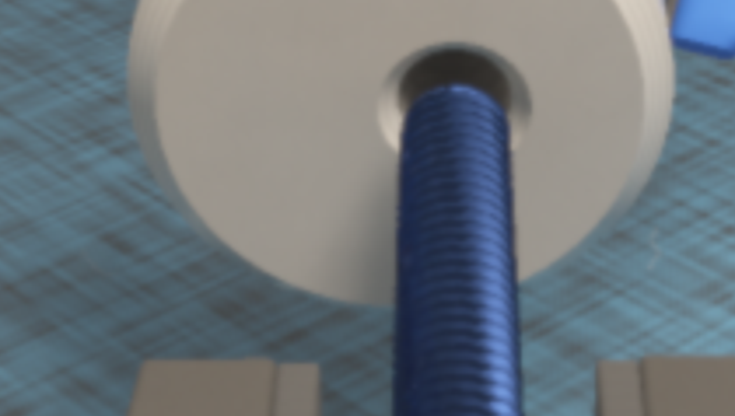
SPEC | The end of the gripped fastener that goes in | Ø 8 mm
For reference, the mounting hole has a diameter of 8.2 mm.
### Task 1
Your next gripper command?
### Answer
It's lined up and straight, so slide it straight in.

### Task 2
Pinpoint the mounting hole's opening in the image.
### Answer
[454, 109]

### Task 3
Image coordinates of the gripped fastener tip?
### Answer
[454, 131]

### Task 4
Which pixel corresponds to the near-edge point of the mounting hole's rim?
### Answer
[453, 59]

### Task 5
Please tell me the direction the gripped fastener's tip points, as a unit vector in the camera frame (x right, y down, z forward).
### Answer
[0.00, -0.63, 0.78]

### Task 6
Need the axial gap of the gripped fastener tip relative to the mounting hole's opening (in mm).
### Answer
2.9 mm

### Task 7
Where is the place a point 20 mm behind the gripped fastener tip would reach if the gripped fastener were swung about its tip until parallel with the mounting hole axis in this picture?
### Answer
[456, 304]

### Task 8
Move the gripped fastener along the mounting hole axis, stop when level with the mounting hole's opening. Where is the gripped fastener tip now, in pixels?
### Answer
[454, 109]
